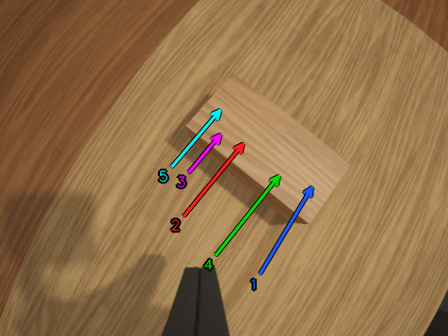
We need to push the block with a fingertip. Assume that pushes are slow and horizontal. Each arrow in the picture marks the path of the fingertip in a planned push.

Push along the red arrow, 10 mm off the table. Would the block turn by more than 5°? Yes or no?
Yes
